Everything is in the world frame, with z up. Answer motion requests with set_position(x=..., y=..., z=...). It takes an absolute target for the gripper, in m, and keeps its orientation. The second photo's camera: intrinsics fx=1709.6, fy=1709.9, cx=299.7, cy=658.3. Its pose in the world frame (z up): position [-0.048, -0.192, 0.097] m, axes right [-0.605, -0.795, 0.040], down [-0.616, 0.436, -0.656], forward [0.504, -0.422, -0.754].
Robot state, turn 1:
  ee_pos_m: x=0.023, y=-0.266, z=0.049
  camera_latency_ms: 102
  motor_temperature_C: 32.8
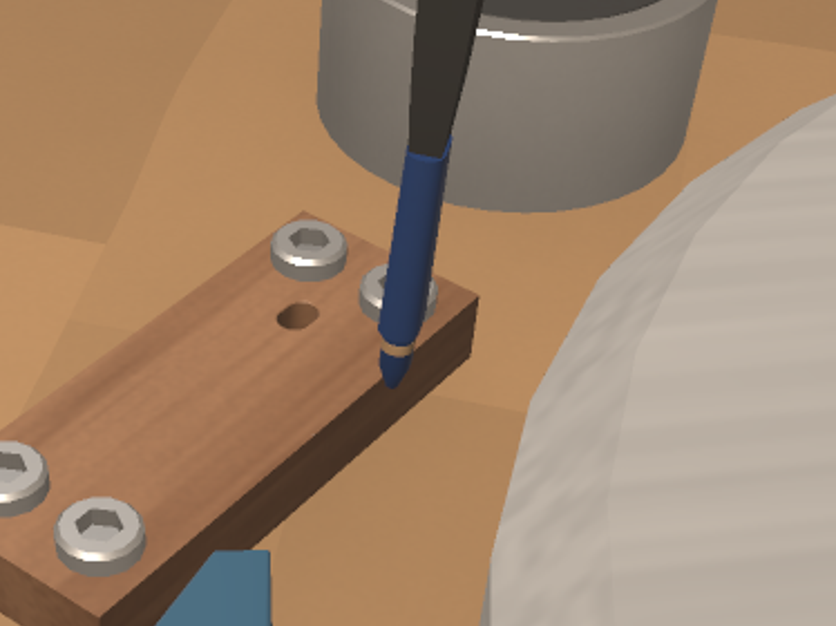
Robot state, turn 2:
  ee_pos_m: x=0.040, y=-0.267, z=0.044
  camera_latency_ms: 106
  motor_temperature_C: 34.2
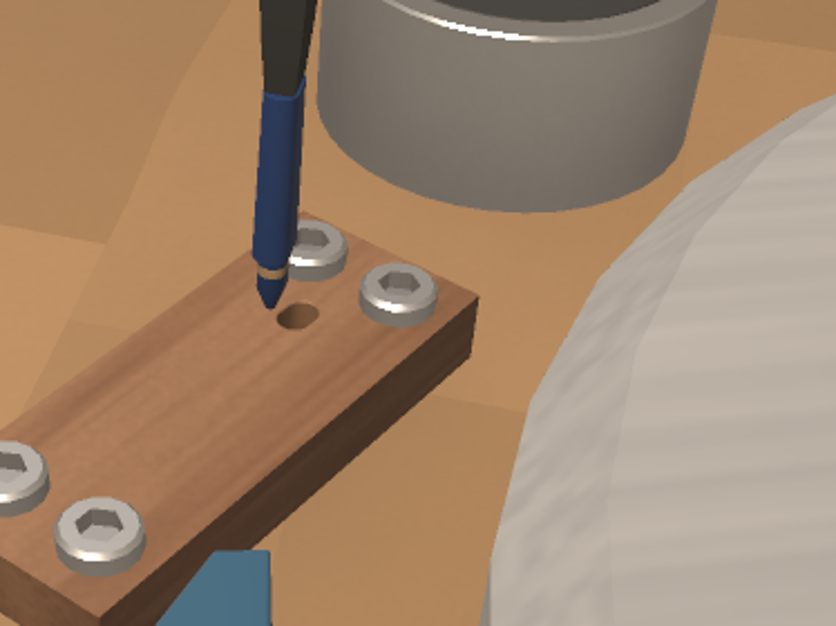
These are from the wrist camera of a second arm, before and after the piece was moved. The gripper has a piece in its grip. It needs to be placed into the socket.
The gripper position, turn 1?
x=0.023, y=-0.266, z=0.049

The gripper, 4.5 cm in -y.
set_position(x=0.040, y=-0.312, z=0.044)

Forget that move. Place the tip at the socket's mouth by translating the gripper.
set_position(x=0.038, y=-0.269, z=0.043)
